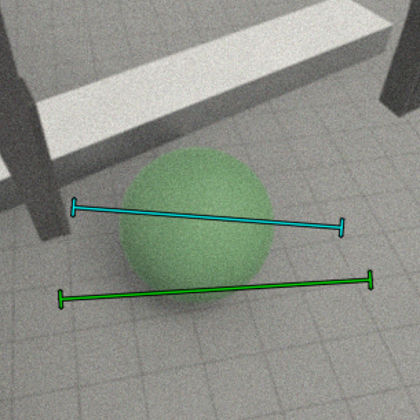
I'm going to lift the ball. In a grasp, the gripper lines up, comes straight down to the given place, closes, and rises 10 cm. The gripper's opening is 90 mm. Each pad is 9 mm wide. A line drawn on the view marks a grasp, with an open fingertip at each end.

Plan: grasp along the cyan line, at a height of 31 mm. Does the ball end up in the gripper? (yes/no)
yes
